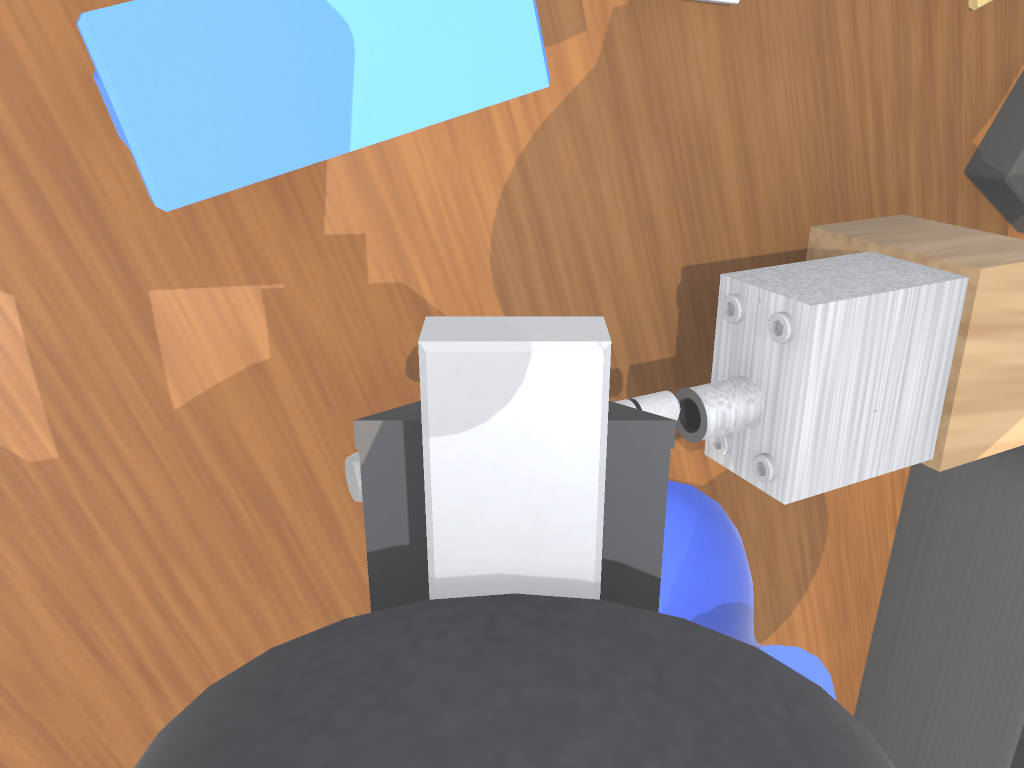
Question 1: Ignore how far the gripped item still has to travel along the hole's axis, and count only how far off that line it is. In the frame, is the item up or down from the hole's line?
It's up from the line in the frame.
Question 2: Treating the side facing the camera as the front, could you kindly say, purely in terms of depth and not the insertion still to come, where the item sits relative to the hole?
Behind it
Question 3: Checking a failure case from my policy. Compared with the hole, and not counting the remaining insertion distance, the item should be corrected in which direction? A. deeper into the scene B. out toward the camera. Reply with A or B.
B
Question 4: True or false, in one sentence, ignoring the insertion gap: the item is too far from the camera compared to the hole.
True, it is too far from the camera.
